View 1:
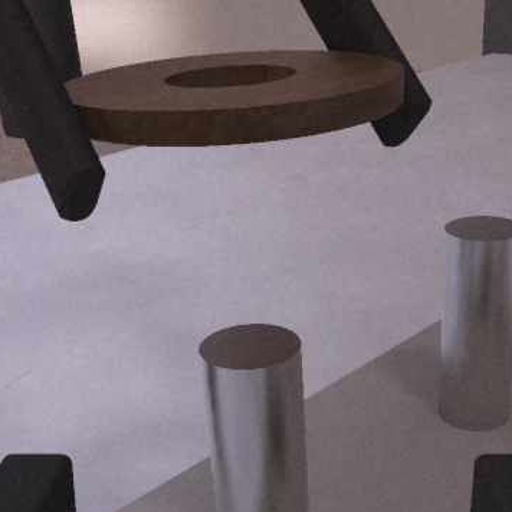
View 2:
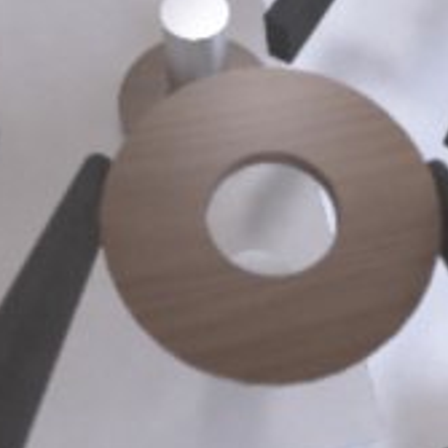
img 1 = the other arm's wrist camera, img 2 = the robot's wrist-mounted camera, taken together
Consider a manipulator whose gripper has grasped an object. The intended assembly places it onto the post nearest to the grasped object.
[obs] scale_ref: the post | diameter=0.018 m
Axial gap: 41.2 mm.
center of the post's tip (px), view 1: (249, 345)
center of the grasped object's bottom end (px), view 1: (232, 106)
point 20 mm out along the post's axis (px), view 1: (241, 237)
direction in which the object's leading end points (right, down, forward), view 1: [0.06, 0.89, 0.45]
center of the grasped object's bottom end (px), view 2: (271, 221)
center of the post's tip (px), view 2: (256, 290)
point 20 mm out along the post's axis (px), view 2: (262, 263)
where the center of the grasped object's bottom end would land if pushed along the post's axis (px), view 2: (255, 287)
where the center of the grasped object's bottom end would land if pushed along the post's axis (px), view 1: (251, 346)
